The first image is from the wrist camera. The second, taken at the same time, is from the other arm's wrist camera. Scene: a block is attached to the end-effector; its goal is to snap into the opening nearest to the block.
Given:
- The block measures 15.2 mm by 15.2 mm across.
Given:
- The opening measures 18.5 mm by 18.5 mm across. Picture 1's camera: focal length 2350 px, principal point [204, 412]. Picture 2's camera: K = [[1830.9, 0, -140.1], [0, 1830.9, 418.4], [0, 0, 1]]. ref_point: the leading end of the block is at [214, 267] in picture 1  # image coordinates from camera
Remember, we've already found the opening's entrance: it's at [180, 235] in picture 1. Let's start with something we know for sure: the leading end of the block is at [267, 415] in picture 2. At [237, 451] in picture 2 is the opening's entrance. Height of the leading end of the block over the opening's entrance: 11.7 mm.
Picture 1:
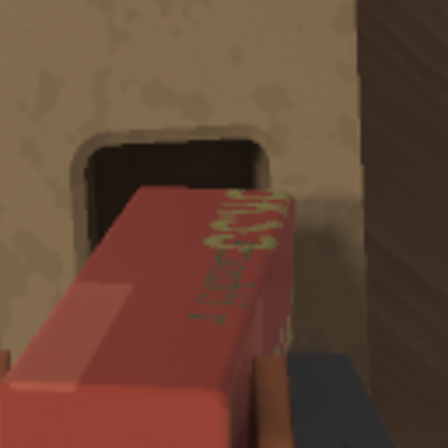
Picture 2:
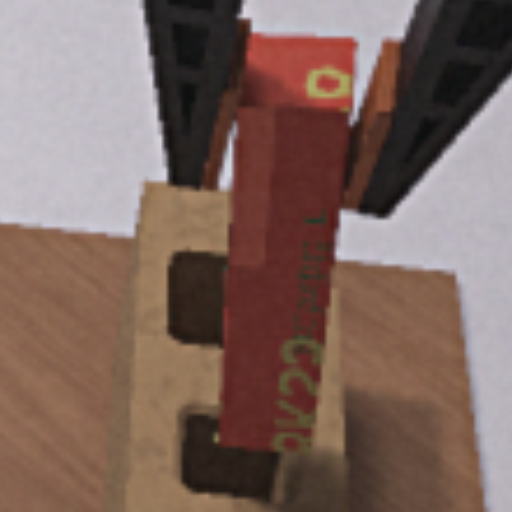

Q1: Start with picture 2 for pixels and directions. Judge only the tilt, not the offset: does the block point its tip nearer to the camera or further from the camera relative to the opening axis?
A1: further
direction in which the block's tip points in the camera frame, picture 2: [0.12, 0.63, 0.77]
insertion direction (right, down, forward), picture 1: [-0.03, -0.17, 0.98]
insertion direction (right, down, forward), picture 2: [-0.02, 0.69, 0.73]
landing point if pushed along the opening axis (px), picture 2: [254, 462]
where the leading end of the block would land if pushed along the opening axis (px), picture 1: [210, 254]
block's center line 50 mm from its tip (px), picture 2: [286, 197]

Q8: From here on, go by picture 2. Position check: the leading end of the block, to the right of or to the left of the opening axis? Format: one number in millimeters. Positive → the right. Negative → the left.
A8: +3.2

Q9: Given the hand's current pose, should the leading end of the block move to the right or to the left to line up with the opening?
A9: left

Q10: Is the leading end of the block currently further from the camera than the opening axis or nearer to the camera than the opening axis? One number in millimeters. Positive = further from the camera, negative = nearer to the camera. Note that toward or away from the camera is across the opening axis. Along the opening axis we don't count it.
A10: -1.5

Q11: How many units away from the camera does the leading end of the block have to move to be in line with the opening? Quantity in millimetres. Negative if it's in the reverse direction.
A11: +1.5
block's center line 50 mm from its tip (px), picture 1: [152, 404]

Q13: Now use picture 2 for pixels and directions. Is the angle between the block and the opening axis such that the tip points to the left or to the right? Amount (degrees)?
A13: right, 6°

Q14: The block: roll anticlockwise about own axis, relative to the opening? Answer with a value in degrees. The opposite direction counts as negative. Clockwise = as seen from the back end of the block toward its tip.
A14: -4

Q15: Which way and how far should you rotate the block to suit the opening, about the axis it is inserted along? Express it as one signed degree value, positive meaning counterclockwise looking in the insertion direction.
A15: +4°
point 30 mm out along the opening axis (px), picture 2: [270, 325]
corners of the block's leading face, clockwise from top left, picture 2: [227, 378], [314, 385], [309, 453], [219, 445]
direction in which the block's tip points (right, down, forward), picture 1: [0.10, -0.26, 0.96]
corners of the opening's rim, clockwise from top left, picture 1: [82, 147], [269, 137], [277, 322], [93, 332]
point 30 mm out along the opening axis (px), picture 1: [187, 268]

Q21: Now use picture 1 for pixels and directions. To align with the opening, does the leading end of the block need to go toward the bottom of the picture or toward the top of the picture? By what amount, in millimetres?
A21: up, 1.9 mm

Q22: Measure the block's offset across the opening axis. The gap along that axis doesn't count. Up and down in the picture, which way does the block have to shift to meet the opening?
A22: Up
